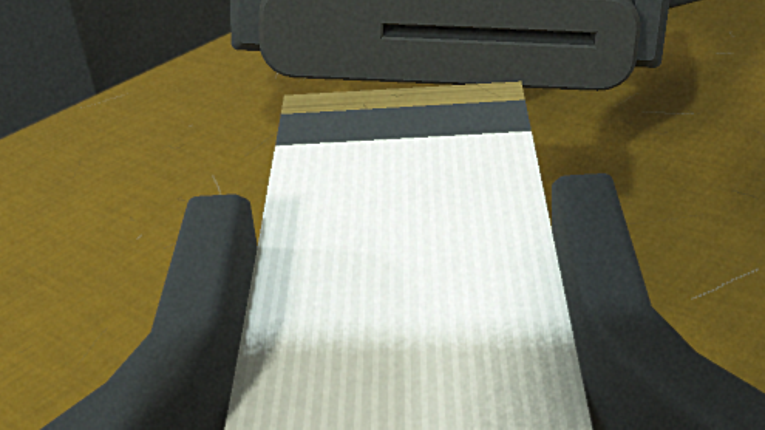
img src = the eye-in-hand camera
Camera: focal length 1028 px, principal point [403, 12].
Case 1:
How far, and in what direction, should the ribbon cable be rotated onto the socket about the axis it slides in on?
5.6 degrees clockwise

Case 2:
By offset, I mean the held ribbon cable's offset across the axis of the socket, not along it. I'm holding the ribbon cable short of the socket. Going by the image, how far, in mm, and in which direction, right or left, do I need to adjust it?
11.1 mm, right

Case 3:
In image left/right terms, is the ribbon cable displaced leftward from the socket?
Yes

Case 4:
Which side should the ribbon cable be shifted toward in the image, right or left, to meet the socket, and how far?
Right, 11.1 mm

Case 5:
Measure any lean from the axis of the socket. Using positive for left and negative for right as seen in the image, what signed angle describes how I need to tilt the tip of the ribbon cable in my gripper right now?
-1.6°

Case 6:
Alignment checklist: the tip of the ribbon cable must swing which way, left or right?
right

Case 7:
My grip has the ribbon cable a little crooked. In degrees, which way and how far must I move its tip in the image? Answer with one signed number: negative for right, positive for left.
-1.6°

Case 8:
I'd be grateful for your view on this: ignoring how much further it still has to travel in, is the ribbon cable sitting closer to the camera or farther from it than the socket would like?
closer

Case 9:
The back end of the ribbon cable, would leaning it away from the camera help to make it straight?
No

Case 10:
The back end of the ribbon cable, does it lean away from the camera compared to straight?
Yes

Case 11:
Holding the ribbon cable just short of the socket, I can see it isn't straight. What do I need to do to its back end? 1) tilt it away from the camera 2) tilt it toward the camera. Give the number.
2
